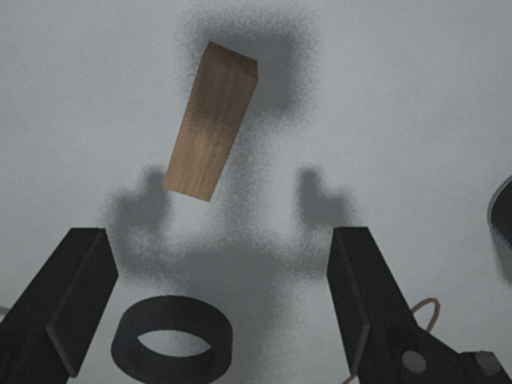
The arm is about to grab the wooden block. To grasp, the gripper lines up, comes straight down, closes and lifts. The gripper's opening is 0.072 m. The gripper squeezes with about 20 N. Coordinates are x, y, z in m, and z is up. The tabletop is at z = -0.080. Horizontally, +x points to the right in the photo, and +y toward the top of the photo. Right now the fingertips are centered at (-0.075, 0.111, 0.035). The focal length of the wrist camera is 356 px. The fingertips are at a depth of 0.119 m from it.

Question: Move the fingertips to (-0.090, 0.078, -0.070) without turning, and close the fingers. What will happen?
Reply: It's held firmly, and lifts cleanly.
